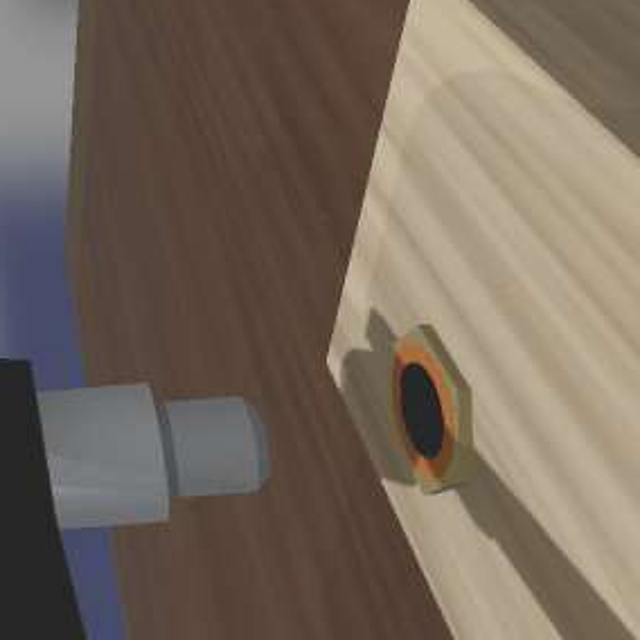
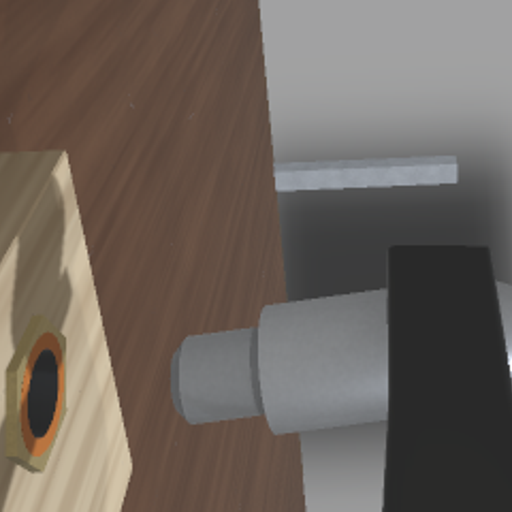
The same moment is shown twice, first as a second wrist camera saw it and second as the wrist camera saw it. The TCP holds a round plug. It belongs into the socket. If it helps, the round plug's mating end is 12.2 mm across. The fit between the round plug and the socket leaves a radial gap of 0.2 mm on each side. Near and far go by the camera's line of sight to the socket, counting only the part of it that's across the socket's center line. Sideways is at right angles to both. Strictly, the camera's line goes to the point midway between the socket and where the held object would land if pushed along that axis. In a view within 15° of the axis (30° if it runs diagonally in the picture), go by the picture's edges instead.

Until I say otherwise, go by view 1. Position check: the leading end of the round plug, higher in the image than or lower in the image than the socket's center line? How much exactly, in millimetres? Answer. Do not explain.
Lower, 4 mm
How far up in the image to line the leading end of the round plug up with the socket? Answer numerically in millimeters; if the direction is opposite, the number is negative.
4
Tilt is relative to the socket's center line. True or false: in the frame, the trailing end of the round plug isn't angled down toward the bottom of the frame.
False
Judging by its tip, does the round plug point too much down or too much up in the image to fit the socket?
up
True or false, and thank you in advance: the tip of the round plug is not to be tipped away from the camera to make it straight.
False
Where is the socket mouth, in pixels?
[420, 409]
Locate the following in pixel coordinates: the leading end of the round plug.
[261, 442]
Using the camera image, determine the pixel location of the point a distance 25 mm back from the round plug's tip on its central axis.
[75, 457]
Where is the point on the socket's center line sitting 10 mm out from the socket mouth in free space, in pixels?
[345, 411]
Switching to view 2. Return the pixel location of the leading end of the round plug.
[178, 381]
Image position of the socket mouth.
[43, 392]
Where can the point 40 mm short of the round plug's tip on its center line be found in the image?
[445, 344]
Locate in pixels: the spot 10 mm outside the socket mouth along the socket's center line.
[108, 390]
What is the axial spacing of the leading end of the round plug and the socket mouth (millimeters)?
21 mm
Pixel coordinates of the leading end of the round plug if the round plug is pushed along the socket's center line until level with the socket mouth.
[34, 387]
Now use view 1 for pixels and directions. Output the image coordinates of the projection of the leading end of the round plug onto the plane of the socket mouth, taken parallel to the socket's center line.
[422, 438]
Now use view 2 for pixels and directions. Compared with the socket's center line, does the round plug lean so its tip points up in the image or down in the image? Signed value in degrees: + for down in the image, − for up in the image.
5
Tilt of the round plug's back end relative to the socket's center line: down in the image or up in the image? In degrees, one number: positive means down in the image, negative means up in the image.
-5
